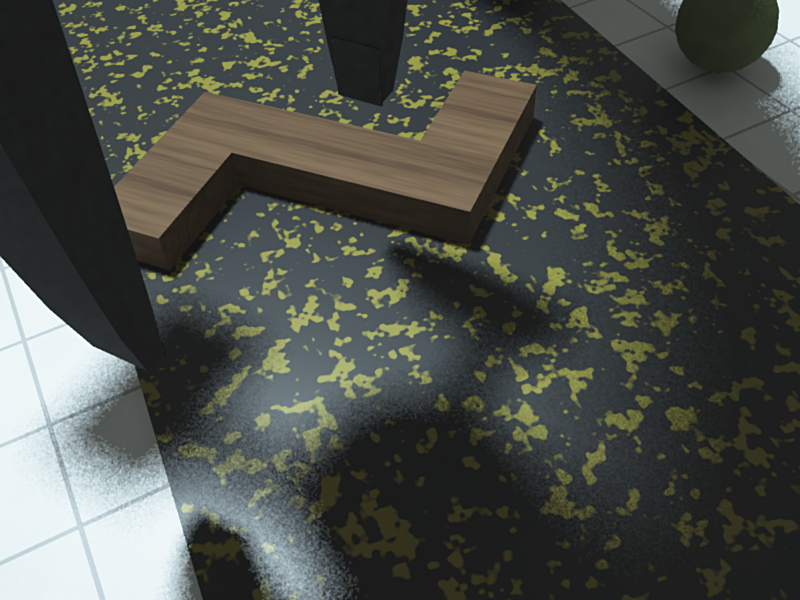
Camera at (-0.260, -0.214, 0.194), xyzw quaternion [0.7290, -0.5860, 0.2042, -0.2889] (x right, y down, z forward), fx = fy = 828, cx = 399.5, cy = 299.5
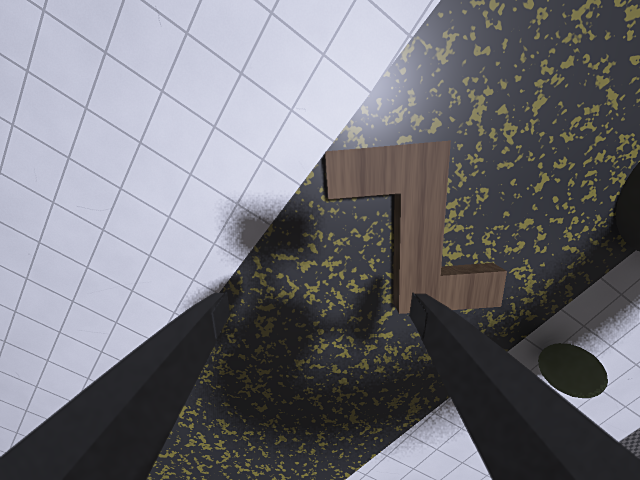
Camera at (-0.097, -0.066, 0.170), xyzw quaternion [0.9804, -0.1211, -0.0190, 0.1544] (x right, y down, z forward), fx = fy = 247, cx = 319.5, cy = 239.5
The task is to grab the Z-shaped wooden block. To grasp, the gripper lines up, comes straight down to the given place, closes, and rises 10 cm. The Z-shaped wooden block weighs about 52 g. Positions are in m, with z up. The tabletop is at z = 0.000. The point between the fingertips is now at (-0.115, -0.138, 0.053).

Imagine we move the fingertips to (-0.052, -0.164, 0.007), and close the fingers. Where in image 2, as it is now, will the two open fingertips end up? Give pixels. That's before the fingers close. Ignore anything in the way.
(344, 281) and (479, 281)

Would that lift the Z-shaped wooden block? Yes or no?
No

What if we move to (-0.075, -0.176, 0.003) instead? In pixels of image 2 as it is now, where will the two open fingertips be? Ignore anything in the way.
(317, 299) and (446, 299)
